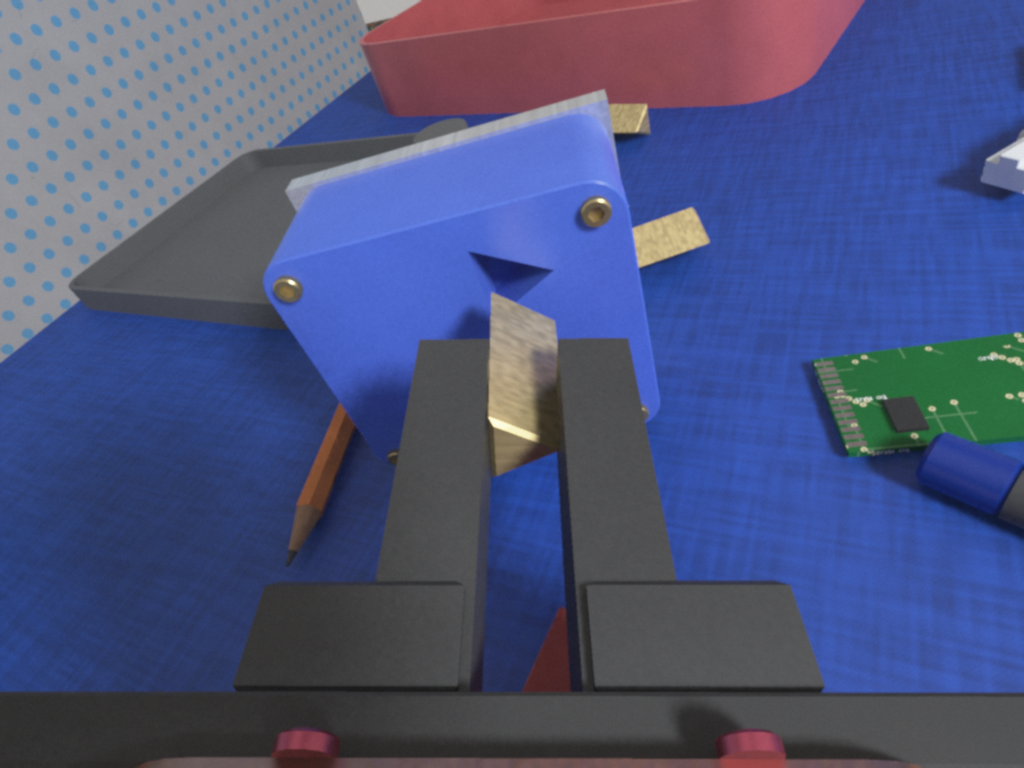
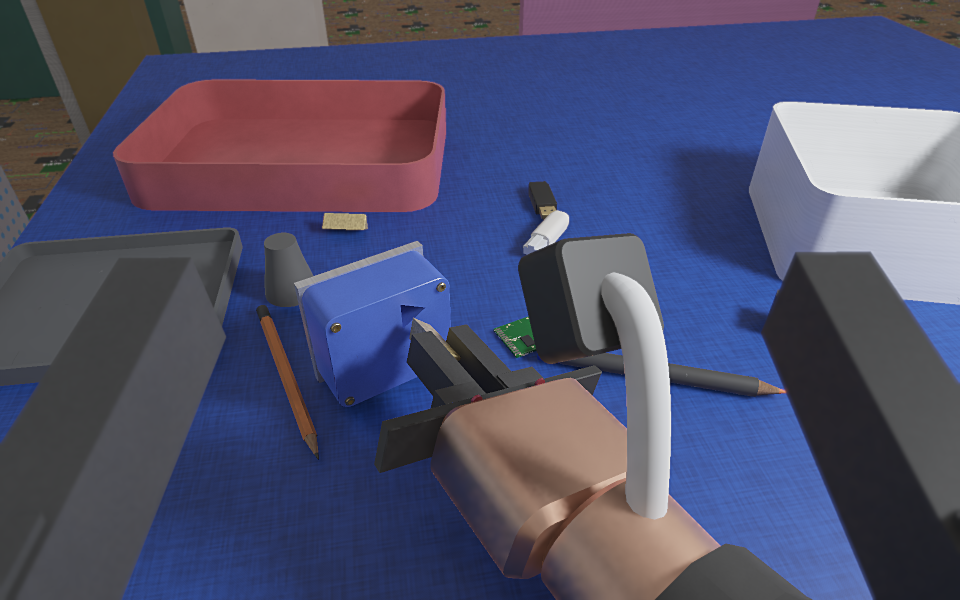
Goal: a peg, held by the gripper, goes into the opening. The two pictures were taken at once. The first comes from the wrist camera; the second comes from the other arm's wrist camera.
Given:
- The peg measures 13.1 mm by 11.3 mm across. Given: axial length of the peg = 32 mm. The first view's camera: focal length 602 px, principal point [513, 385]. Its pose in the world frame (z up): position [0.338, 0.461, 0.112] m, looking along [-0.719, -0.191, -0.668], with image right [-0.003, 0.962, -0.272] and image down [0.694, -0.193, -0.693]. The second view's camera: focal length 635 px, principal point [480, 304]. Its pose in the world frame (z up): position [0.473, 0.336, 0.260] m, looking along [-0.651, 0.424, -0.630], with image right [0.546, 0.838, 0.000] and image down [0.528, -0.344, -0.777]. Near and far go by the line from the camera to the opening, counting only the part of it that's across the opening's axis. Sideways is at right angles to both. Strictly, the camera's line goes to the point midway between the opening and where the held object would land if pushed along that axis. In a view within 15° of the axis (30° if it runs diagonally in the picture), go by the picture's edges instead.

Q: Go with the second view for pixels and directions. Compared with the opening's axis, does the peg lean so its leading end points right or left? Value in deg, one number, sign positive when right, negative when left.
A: -2

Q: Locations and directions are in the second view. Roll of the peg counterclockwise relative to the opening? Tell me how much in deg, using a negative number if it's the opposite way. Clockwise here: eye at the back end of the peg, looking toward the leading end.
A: -15

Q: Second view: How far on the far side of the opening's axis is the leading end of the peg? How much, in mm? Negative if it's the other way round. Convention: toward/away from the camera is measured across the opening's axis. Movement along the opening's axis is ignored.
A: +4.0
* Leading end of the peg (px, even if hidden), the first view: [513, 319]
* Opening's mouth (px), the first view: [505, 281]
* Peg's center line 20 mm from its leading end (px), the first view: [515, 393]
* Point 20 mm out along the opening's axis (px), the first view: [503, 352]
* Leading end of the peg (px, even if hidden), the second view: [416, 326]
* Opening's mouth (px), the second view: [409, 313]
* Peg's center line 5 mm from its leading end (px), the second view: [421, 331]
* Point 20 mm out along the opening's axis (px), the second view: [428, 335]
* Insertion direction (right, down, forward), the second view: [-0.55, -0.53, 0.65]
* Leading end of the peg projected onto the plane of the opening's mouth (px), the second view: [410, 319]
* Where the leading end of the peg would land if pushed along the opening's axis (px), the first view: [513, 299]

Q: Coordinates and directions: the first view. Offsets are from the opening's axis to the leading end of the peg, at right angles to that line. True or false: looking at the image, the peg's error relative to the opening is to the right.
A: True

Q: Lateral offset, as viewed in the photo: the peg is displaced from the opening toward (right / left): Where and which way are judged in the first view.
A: Right
